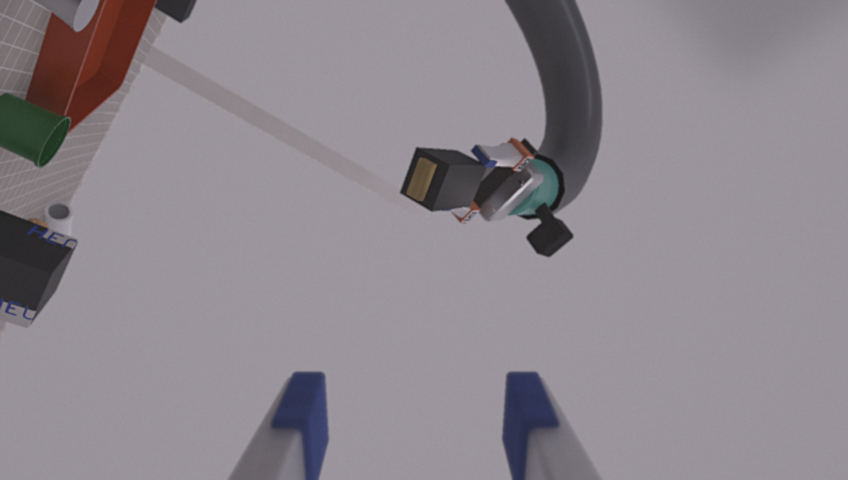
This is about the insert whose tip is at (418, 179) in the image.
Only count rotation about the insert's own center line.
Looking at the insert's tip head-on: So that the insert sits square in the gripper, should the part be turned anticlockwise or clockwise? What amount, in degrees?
clockwise, 20.8 degrees
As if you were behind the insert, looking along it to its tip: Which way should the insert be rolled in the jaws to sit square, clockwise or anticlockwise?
anticlockwise
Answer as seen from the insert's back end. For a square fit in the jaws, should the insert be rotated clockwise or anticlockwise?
anticlockwise
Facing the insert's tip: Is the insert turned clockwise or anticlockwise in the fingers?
anticlockwise
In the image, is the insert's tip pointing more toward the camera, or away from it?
toward
